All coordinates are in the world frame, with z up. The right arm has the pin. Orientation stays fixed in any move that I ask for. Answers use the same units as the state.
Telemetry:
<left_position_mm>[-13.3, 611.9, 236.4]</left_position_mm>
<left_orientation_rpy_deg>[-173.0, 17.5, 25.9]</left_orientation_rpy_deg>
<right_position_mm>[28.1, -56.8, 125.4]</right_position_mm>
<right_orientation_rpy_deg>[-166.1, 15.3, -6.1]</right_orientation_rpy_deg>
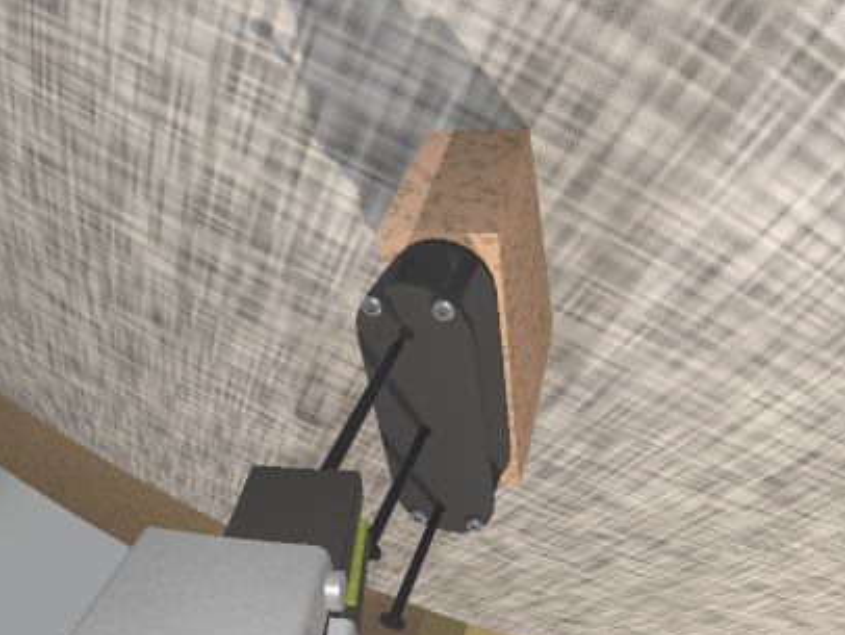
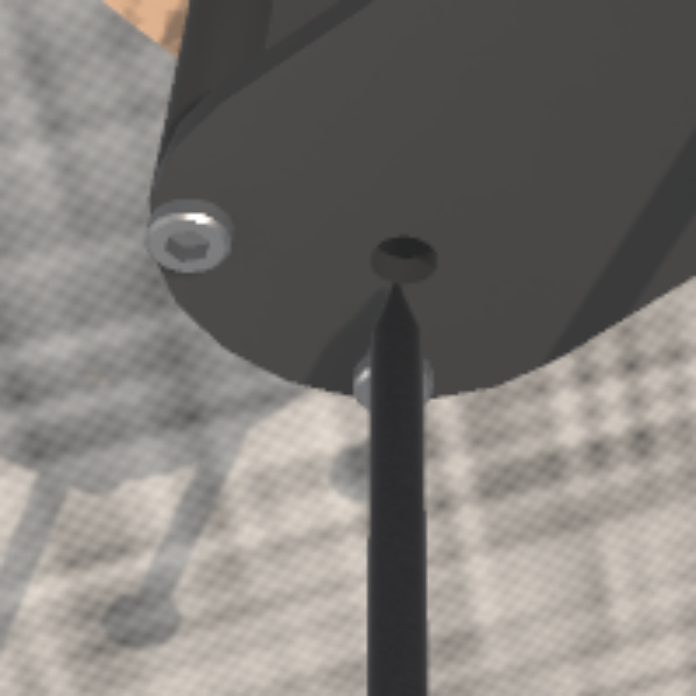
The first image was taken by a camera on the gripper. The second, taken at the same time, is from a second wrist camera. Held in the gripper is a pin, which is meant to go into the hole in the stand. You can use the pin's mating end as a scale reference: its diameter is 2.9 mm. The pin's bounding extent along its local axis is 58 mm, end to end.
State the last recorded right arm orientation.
[-166.1, 15.3, -6.1]

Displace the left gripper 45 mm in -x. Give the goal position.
[-58.3, 611.9, 236.4]
